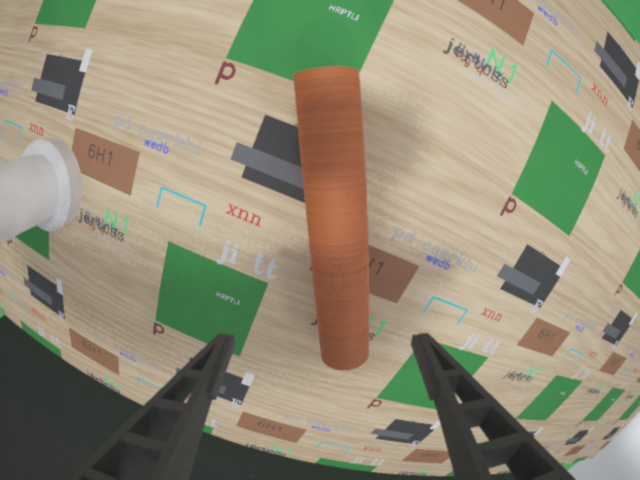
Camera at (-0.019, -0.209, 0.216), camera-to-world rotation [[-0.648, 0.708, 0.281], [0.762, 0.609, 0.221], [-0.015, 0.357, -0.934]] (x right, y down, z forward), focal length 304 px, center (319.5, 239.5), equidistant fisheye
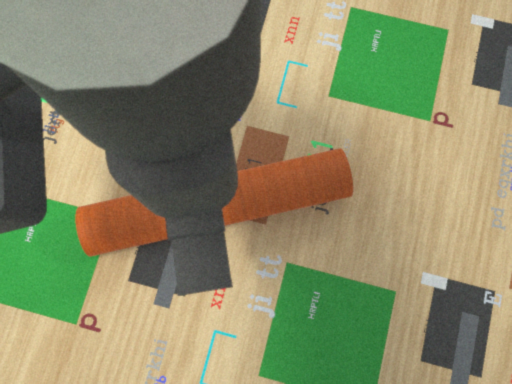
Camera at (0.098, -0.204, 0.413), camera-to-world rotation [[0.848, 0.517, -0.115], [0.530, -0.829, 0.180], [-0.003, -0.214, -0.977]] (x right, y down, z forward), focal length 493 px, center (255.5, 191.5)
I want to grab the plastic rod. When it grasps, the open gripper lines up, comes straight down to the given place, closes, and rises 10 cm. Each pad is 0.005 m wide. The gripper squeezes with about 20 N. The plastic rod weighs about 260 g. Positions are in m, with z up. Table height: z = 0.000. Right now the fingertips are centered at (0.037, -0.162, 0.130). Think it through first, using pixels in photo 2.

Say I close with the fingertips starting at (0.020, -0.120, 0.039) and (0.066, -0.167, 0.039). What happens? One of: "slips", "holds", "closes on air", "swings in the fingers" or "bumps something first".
Open fingertips: (230, 153) and (246, 234)
Their height above the table: 0.039 m
Way in: clear.
The fingers overlap it by 0.002 m from their tips.
They meet a corner or a slope.
That's too steep for friction to hold.
Answer: slips
